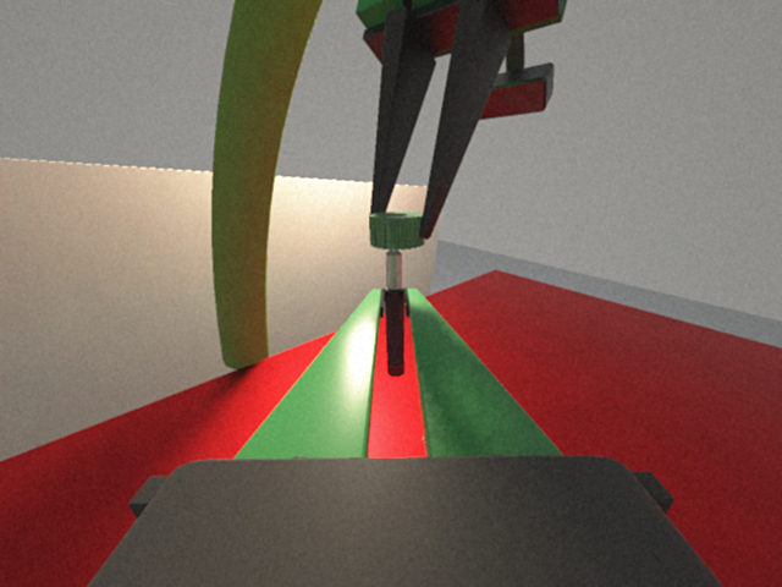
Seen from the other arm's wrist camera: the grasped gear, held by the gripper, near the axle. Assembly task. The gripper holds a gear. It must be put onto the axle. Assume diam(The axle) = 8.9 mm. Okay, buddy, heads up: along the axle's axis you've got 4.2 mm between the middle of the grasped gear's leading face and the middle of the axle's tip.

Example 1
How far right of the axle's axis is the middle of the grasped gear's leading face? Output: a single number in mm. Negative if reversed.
2
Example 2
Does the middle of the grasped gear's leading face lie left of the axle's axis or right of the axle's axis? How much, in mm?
Right, 2 mm
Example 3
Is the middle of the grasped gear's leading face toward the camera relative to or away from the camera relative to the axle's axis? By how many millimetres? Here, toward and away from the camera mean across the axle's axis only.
Hard to tell from this view: somewhere between 7 mm toward and 5 mm away. I'd look again from closer, or from another side.
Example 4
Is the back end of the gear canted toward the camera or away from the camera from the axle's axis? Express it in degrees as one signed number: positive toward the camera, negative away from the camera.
0
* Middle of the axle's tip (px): (393, 251)
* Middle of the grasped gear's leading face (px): (397, 243)
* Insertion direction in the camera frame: [0.02, 0.92, 0.38]
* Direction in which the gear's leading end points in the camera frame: [0.02, 0.92, 0.38]
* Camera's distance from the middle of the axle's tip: 15.2 cm
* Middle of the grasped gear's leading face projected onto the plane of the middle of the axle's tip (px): (397, 251)
